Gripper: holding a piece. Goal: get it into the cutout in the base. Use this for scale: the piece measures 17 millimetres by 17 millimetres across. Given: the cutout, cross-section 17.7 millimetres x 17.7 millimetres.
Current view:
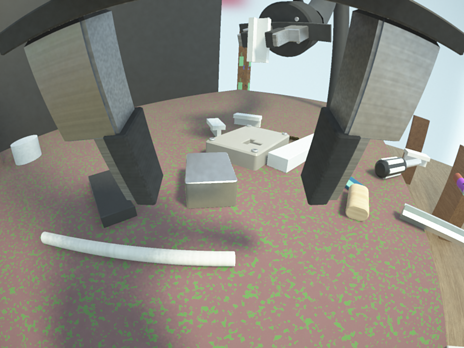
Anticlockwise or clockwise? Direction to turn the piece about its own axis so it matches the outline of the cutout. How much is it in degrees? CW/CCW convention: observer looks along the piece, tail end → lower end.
0°
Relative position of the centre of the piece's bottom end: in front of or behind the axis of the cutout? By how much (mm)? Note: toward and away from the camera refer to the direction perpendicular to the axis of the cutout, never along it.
Hard to tell from this view: somewhere between 11 mm in front and 2 mm behind. I'd look again from closer, or from another side.
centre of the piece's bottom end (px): (259, 62)
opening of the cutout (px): (253, 142)
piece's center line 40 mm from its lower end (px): (261, 22)
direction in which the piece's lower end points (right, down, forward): [-0.04, 0.89, 0.46]
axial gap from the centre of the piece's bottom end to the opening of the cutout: 81 mm
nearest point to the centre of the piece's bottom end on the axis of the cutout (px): (259, 62)
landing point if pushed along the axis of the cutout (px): (253, 142)
